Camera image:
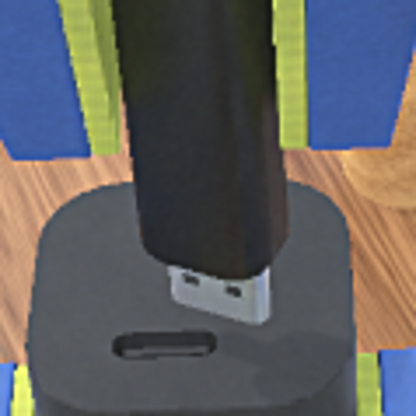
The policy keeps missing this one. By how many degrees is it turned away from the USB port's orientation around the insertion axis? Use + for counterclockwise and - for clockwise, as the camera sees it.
-25°

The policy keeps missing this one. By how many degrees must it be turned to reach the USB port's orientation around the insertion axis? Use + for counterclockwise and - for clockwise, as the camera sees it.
25°

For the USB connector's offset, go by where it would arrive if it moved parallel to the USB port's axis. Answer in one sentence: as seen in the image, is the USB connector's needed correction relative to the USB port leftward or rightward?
Its needed correction is leftward.

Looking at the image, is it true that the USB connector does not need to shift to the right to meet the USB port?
Yes

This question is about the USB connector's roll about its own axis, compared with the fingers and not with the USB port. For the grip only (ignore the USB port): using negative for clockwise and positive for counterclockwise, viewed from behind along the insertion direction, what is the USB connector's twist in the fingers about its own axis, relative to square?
-25°
